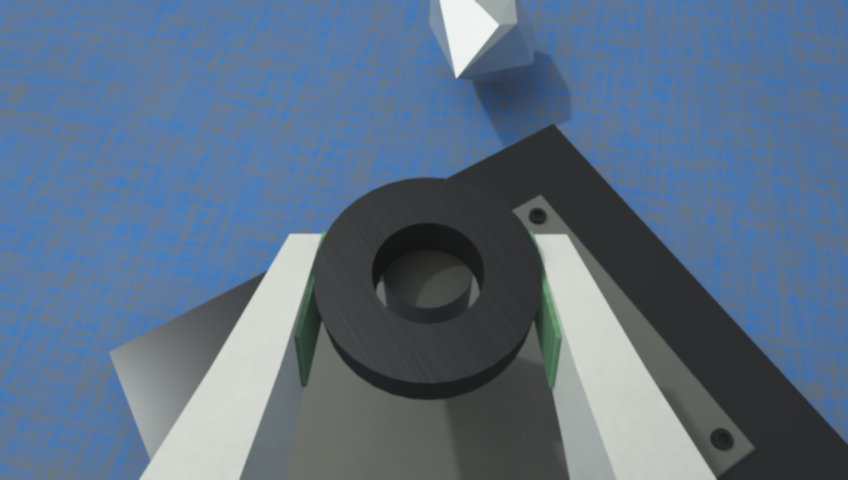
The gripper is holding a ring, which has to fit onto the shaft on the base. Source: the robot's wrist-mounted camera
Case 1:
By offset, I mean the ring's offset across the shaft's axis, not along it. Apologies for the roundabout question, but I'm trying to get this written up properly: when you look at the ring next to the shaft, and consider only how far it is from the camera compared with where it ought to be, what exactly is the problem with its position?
It's too close to the camera
